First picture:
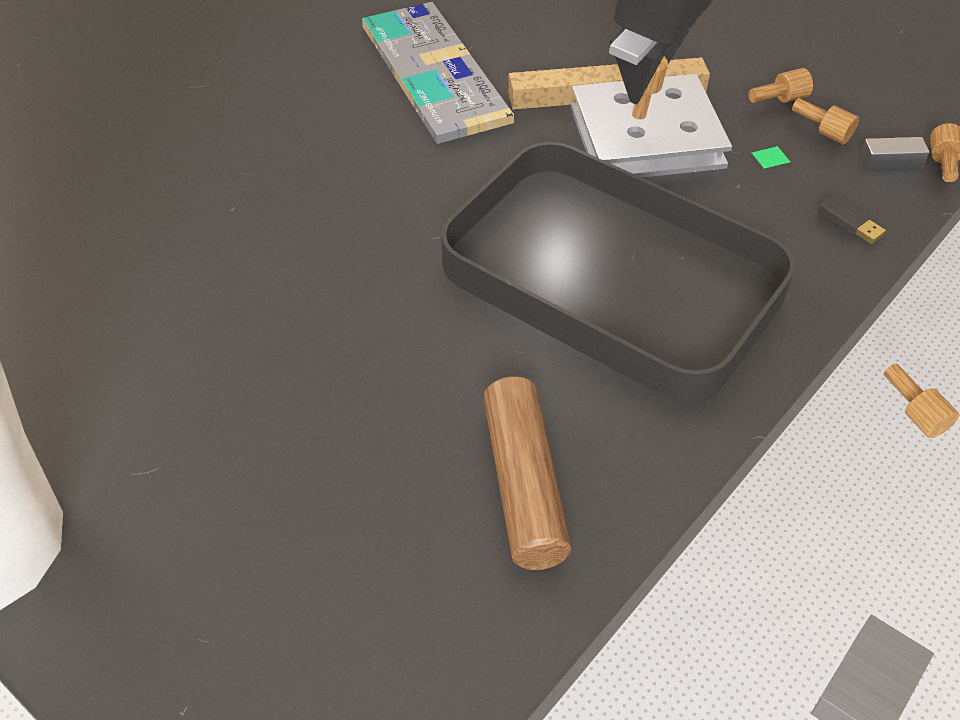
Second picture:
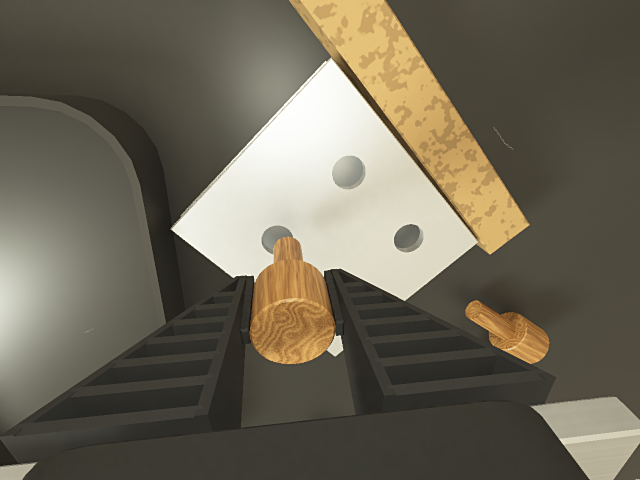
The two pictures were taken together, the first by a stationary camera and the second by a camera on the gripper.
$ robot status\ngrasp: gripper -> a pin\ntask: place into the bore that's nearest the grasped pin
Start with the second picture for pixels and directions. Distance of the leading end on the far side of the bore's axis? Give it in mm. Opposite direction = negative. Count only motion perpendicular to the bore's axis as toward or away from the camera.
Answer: -1.3
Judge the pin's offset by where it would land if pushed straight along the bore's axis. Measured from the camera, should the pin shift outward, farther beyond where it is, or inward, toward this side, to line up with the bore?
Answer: Outward
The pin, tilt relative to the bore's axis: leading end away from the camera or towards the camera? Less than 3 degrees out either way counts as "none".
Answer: towards
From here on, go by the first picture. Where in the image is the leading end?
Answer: [639, 114]
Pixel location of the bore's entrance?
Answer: [636, 132]
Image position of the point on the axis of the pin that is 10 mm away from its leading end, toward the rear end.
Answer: [642, 101]
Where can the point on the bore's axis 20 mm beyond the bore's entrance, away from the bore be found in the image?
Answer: [640, 105]
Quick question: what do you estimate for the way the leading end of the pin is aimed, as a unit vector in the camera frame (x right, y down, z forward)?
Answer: [-0.07, 0.60, 0.80]
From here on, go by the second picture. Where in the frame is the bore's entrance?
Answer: [277, 240]
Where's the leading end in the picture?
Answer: [287, 249]
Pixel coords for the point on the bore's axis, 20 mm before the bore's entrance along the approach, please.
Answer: [277, 266]
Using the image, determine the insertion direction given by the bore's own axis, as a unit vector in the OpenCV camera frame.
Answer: [-0.11, -0.42, 0.90]
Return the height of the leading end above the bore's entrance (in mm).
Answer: 10.4
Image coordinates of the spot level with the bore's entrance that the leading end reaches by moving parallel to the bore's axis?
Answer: [286, 236]
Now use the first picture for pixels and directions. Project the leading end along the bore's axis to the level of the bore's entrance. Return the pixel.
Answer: [636, 128]
